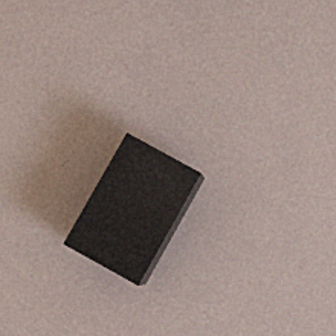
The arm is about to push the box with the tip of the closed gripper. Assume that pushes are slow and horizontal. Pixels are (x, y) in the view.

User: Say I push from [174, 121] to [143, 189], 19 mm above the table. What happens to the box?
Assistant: It slides along with almost no turn.
